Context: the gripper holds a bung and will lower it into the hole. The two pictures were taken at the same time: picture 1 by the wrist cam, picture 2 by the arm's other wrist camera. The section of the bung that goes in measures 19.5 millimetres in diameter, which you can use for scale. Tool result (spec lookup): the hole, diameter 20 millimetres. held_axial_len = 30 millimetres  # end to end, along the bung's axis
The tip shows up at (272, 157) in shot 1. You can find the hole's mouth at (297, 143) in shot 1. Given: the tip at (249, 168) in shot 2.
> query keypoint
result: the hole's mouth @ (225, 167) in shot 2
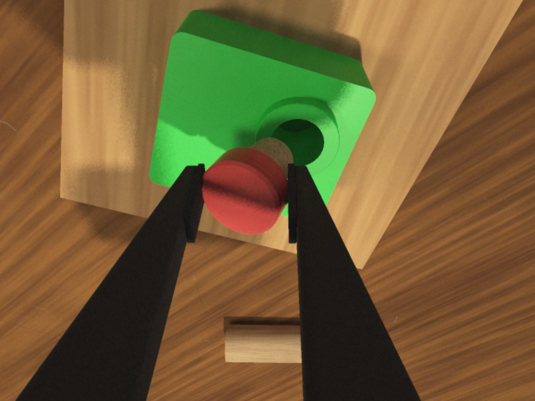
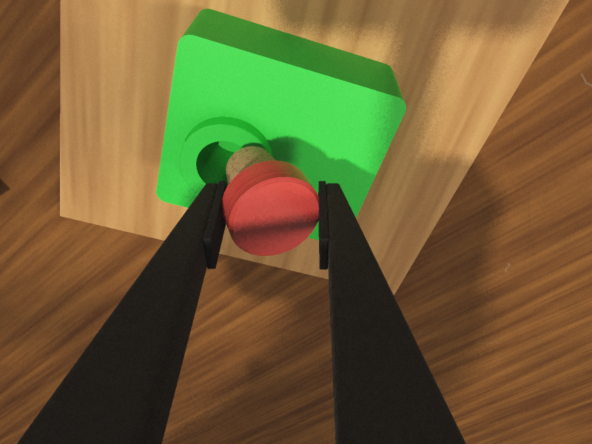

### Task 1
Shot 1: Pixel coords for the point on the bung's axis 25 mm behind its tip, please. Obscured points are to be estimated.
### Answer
(244, 192)
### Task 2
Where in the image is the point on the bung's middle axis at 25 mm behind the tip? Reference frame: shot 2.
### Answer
(272, 211)
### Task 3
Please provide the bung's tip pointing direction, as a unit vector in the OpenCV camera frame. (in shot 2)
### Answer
[-0.33, -0.58, 0.74]
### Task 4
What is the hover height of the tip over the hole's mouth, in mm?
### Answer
5.1 mm
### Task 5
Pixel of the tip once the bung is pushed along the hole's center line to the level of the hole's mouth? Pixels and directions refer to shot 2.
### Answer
(251, 160)
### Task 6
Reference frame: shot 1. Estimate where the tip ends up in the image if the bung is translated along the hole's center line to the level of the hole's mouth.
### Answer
(272, 150)
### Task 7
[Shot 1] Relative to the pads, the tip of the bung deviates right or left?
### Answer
Right
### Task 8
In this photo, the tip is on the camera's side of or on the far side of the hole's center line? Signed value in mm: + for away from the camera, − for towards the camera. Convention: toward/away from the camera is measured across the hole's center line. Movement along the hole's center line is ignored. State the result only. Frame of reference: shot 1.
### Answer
+2.6
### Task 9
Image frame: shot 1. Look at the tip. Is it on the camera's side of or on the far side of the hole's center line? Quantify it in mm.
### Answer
Far side, 2.6 mm
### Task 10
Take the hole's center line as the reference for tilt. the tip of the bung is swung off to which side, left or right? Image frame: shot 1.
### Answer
right
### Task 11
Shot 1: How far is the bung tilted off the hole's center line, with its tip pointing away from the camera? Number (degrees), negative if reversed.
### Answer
+2
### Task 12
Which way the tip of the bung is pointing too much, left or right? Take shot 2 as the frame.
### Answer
It points too much to the left.
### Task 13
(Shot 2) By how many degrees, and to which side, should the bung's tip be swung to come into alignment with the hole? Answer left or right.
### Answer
20 degrees, right
